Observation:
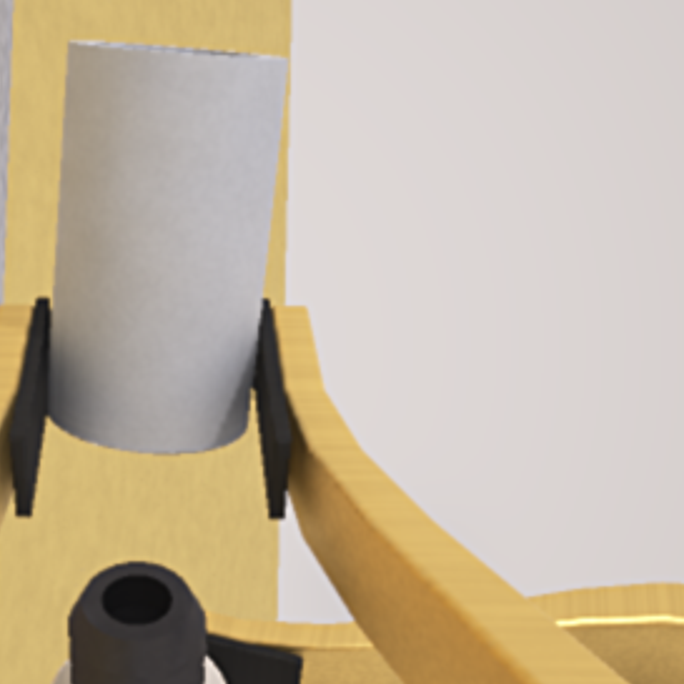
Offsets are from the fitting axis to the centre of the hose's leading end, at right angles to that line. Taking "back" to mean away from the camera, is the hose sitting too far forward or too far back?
too far back
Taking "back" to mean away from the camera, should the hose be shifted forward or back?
forward
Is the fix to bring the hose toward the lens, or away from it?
Toward the lens, 6.5 mm.
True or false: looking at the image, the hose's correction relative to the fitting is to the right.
False
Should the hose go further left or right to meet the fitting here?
left
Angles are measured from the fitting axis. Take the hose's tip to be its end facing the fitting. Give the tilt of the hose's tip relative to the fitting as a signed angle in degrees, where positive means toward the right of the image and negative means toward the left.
-5°
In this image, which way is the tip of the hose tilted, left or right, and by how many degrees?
Left, 5 degrees
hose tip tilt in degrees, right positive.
-5
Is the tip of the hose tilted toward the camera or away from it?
toward
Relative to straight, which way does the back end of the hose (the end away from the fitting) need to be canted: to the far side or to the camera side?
Camera side
